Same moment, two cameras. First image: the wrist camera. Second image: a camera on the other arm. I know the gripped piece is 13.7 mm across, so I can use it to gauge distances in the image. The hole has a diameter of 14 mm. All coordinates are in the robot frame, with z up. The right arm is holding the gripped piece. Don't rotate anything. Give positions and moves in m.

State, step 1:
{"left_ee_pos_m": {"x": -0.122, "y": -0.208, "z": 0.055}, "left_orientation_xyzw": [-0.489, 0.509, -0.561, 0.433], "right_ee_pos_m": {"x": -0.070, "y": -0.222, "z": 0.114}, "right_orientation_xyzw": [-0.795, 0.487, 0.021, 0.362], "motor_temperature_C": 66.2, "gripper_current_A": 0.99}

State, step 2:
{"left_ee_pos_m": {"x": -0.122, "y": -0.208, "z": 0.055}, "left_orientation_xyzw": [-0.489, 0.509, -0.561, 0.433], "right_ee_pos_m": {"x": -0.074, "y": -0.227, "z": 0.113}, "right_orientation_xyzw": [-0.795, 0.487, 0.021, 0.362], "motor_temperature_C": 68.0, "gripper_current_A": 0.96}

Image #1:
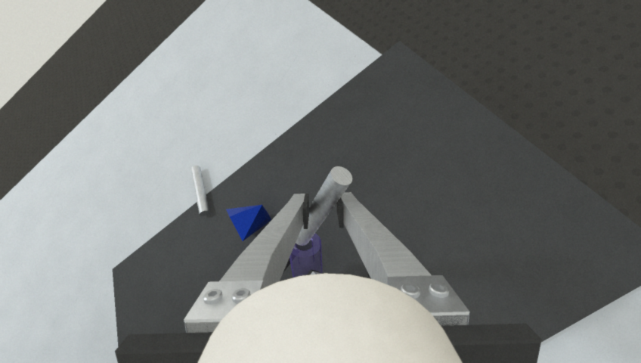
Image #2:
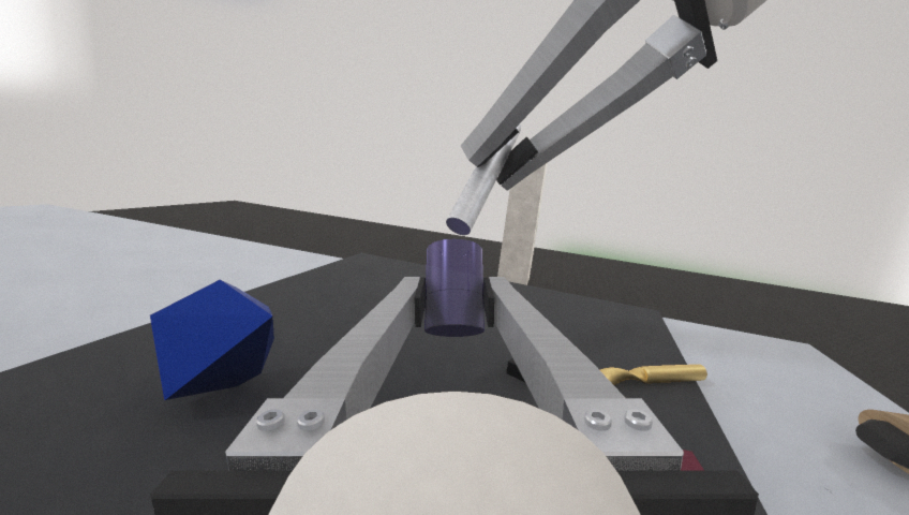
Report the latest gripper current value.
0.96 A
